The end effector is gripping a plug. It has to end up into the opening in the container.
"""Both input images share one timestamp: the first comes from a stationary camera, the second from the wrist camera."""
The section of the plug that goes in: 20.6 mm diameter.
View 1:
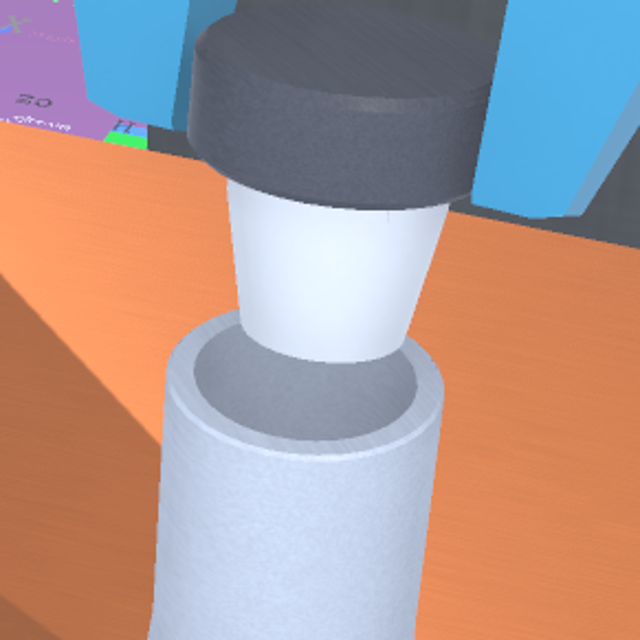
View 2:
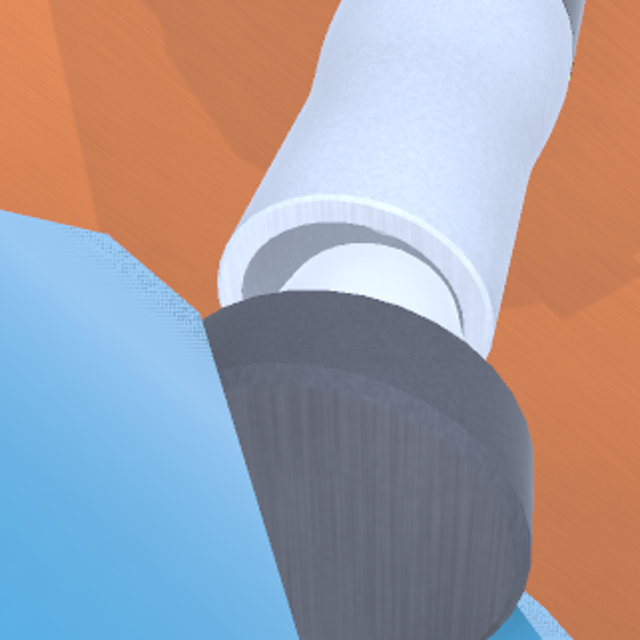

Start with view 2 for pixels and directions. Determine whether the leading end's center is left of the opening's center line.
no
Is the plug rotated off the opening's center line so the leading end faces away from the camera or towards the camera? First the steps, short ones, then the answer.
Leading end at [368, 320]
20 mm back along its center line: [328, 470]
If it were straight, that would be at [307, 491]
The difference has a component of 24.6 px towards the camera
At about 8.37 px/mm, that's 24.6 / 8.37 = 2.9 mm
Its tail end leans asin(2.9 / 20) = 8° that way, so its leading end points away from the camera
=> away
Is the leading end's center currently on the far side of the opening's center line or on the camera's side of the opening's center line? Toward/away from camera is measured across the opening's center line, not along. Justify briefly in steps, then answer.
View 2: leading end at [368, 320], opening at [349, 316]
View 1: leading end at [323, 327], opening at [305, 375]
Let g be the gap along the axis, d the offset away from view 2's camera, and s the offset to the right in view 2
s ≈ 1.8 mm
In view 2 it looks -0.2 mm out along the axis: 0.68 g + 0.73 d - 0.01 s = -0.2
In view 1 it looks 4.7 mm out along the axis: 0.83 g - 0.55 d + 0.09 s = 4.7
Solving: g = 3.3 mm, d = -3.3 mm
=> camera's side
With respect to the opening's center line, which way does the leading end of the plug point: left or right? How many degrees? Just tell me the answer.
2° left
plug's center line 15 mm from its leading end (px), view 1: [339, 180]
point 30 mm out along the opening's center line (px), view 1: [331, 94]
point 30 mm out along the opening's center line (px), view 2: [249, 578]
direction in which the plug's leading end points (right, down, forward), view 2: [0.24, -0.57, 0.79]
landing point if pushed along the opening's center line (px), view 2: [377, 297]
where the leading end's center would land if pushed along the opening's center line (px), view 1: [320, 356]
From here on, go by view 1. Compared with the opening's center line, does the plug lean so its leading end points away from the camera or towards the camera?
towards
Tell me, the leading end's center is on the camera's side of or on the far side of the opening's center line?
far side
